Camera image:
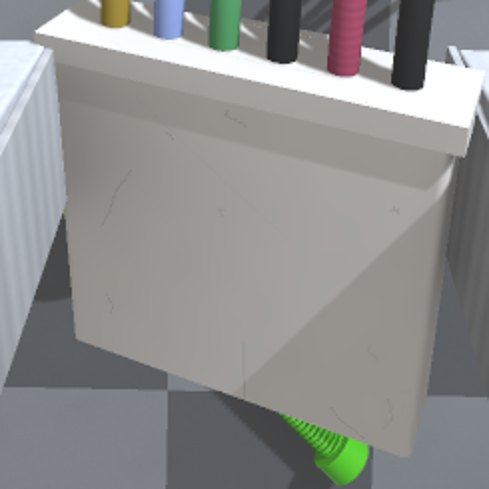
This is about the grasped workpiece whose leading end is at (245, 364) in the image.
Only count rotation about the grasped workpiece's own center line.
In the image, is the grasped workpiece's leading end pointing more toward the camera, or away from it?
Away

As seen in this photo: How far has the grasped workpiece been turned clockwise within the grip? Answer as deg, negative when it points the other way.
22

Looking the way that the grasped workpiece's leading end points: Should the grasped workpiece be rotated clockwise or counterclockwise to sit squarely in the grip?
Counterclockwise
